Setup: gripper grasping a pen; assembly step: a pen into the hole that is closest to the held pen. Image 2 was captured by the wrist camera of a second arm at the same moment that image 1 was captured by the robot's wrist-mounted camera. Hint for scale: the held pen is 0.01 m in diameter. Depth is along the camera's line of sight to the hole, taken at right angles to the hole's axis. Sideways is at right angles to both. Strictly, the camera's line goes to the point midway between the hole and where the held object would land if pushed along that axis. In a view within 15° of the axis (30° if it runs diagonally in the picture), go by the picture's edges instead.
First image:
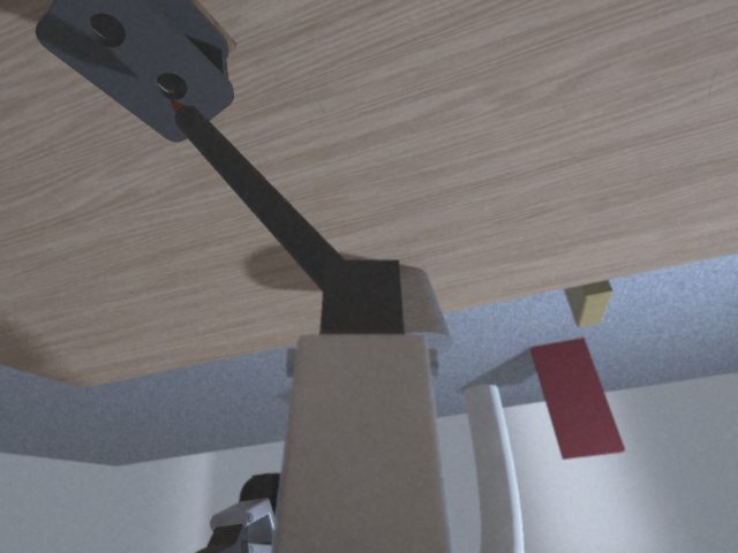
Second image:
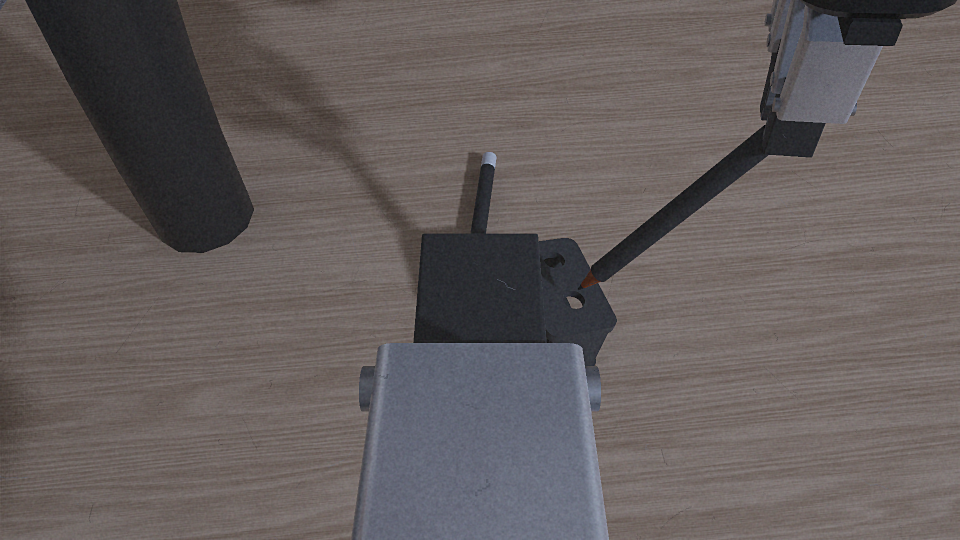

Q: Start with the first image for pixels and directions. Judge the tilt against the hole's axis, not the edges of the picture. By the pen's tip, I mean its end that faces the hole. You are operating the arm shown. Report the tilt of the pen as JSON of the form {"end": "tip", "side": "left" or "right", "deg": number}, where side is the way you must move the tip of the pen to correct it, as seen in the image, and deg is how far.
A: {"end": "tip", "side": "right", "deg": 21}
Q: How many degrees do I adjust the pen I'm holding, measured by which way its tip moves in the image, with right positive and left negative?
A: 21°
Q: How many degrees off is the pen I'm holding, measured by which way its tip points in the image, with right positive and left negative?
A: -21°
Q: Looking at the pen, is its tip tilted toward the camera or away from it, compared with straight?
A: away
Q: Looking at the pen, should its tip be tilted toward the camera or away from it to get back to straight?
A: toward
